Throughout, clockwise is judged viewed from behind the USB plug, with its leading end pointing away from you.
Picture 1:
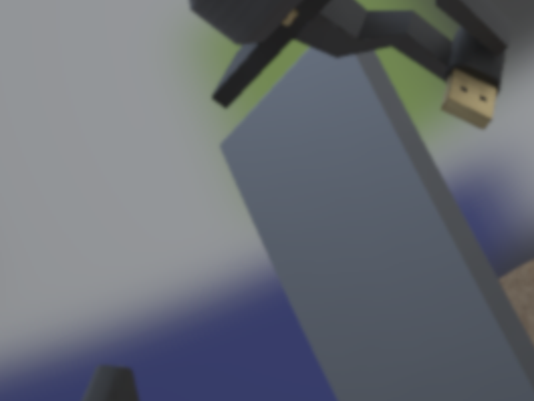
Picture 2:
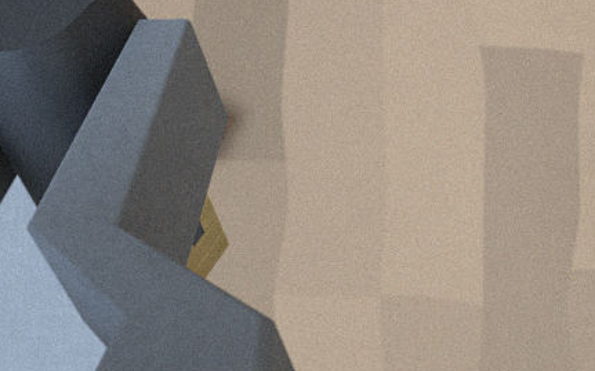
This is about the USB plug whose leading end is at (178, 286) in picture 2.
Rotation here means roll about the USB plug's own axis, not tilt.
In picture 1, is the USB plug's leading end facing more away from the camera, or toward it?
Toward
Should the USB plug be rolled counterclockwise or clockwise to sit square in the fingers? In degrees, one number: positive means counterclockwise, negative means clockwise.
15
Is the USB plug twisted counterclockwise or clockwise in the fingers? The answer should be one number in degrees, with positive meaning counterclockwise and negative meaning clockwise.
-15
